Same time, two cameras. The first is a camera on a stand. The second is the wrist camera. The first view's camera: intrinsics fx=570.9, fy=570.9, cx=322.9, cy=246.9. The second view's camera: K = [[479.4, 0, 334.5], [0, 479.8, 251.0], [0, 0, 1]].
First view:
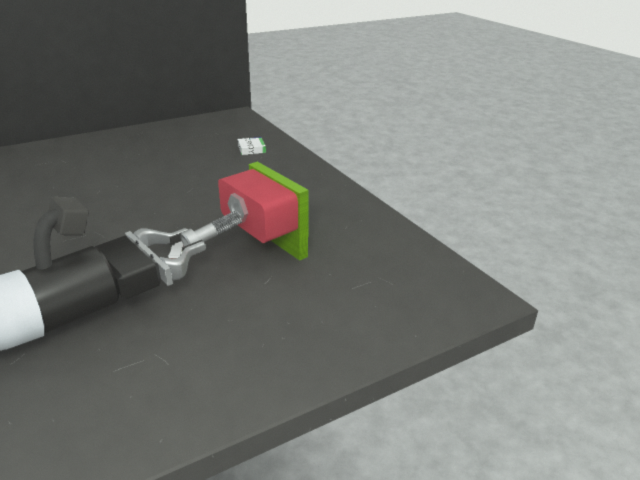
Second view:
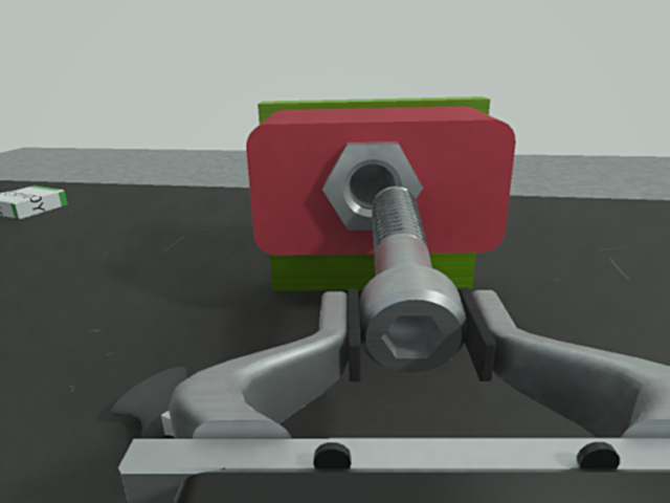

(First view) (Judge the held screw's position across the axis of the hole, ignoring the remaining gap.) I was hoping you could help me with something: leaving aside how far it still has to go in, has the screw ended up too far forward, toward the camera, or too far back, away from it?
forward
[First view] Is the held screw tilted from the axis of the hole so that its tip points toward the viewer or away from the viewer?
Toward
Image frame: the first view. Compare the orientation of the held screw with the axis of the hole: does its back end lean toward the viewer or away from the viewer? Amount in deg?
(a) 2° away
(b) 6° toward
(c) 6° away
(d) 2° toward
c
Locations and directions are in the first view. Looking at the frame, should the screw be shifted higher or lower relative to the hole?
Higher
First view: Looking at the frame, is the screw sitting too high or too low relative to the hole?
Too low
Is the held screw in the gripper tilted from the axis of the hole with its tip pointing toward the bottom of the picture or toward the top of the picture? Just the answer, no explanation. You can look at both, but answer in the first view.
Up
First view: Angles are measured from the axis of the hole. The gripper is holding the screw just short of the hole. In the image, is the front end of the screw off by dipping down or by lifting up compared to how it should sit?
up
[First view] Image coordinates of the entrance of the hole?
(235, 208)
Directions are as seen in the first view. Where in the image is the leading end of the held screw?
(238, 216)
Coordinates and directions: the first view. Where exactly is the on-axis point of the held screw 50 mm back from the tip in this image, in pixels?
(200, 235)
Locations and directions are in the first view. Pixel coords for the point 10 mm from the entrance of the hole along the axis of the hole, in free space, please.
(228, 211)
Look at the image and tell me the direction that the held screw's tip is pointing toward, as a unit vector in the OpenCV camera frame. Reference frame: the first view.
[0.77, -0.45, 0.45]
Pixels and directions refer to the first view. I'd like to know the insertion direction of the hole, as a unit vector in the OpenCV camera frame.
[0.76, -0.34, 0.56]
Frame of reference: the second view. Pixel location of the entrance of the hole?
(372, 188)
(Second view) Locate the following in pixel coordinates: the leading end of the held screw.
(394, 206)
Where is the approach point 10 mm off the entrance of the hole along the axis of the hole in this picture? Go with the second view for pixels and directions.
(374, 196)
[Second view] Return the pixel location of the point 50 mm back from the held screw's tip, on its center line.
(406, 290)
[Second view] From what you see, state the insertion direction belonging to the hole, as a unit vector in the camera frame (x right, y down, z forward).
[0.02, -0.38, 0.93]
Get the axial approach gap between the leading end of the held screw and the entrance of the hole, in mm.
1.6 mm
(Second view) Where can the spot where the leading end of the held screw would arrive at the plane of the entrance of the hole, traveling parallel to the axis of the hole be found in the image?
(393, 205)
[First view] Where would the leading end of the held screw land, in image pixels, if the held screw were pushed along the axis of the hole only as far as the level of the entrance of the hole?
(239, 216)
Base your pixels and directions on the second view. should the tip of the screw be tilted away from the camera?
yes
